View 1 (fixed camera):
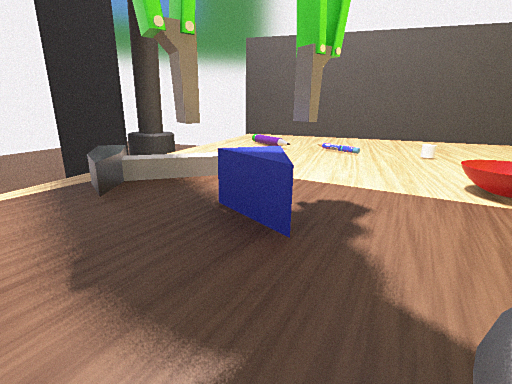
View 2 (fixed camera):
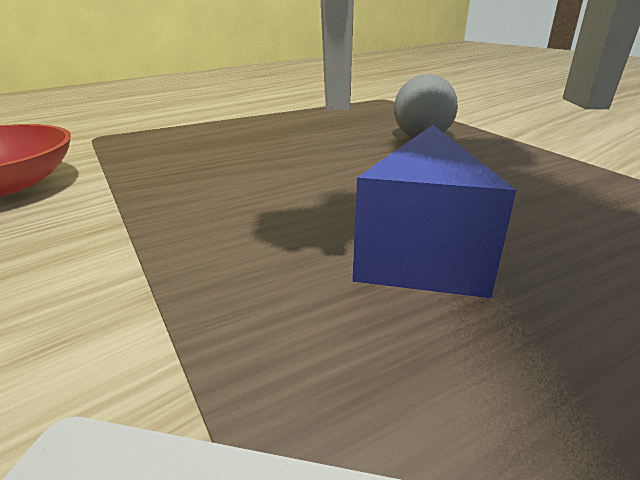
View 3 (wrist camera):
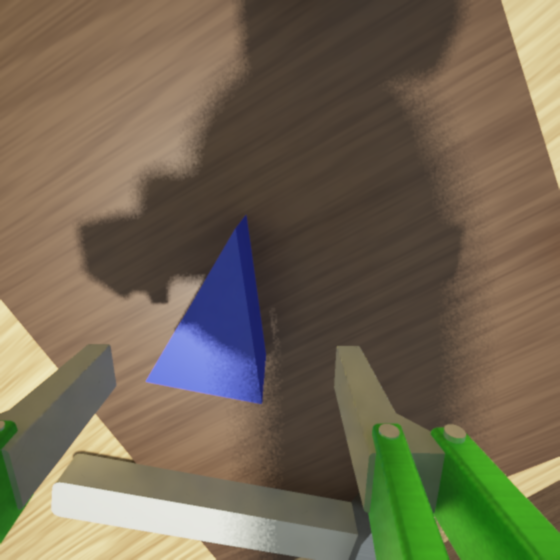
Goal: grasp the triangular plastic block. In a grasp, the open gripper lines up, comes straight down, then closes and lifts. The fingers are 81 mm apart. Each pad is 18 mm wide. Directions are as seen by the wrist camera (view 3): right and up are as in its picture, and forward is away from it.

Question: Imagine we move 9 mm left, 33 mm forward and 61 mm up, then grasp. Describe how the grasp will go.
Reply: It's held firmly, and lifts cleanly.

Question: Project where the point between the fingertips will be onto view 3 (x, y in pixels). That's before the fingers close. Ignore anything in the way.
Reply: (216, 216)

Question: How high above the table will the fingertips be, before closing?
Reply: 14 mm

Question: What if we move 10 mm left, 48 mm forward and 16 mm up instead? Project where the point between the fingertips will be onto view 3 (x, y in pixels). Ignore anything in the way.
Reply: (219, 311)

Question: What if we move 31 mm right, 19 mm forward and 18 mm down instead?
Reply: (305, 398)

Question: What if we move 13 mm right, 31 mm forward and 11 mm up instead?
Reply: (264, 324)

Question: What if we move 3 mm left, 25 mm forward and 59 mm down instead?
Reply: (226, 489)

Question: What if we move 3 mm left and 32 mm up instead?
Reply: (216, 279)

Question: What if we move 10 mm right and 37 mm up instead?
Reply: (252, 264)
